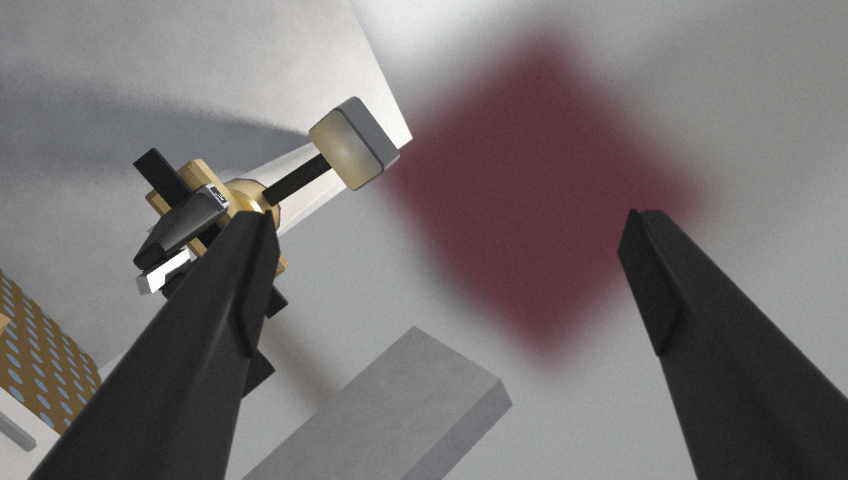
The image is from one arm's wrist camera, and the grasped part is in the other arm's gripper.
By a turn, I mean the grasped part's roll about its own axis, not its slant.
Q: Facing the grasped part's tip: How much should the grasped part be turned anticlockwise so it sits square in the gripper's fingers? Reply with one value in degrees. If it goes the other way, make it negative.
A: 26
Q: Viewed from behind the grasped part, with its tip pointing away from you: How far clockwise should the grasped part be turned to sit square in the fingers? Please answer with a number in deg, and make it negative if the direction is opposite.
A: 26
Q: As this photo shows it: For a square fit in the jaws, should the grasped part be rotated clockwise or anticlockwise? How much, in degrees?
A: 26° anticlockwise
